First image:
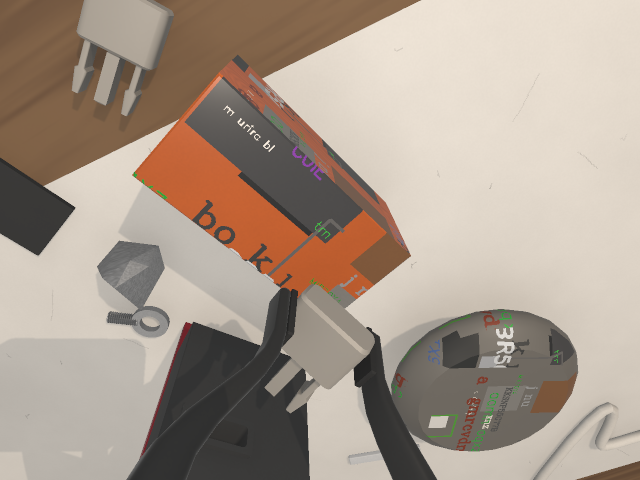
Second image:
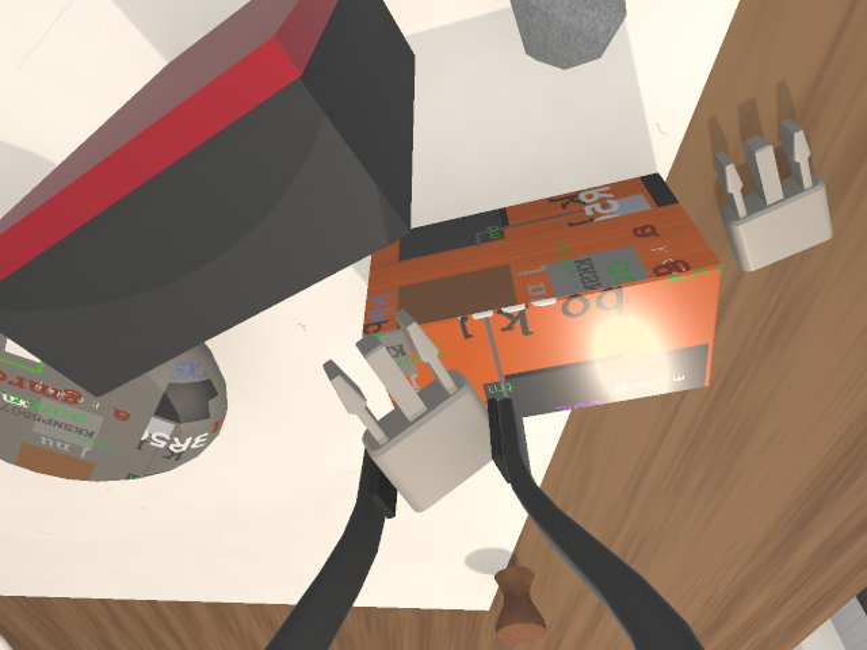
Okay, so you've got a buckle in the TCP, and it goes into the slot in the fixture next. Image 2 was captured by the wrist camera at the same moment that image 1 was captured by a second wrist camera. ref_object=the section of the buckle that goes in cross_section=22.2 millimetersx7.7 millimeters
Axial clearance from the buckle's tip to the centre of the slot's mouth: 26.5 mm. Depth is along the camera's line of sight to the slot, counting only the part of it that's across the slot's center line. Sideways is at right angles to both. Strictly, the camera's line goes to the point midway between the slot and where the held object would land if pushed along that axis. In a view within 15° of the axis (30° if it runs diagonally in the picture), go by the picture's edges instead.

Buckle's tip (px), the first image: [274, 385]
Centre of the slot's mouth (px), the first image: [217, 428]
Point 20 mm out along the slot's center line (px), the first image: [240, 393]
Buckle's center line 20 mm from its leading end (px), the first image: [304, 354]
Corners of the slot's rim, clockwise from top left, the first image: [189, 409], [248, 427], [246, 448], [184, 430]
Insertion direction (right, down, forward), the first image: [-0.48, 0.78, 0.40]
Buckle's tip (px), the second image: [368, 343]
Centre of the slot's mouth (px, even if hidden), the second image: [321, 227]
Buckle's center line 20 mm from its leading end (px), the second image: [415, 411]
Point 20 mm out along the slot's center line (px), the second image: [389, 308]
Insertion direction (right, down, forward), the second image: [-0.51, -0.64, -0.57]
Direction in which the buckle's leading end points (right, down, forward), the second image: [-0.45, -0.74, -0.49]
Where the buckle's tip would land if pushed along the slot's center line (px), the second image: [278, 246]
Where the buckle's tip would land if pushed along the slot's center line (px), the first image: [242, 431]
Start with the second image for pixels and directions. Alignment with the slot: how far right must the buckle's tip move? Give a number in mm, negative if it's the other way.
7
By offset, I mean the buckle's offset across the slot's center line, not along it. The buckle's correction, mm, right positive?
7 mm
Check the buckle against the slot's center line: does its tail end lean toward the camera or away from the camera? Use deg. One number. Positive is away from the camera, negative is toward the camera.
-5
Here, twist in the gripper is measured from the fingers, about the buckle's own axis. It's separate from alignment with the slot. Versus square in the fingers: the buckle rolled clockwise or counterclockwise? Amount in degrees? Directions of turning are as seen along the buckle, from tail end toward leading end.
26° clockwise
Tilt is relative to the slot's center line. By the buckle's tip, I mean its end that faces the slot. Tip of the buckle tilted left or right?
Right
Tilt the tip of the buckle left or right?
Left
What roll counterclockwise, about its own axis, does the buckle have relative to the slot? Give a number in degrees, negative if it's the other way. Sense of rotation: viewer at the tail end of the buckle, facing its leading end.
-27
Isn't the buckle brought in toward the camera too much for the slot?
No
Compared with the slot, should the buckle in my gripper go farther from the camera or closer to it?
It should go closer to the camera.
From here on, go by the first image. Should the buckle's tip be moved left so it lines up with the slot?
Yes
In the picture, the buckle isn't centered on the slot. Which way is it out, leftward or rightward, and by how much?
Rightward, 8 mm
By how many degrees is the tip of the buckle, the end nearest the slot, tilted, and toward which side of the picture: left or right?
6° to the left
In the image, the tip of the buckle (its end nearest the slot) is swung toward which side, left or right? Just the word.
left
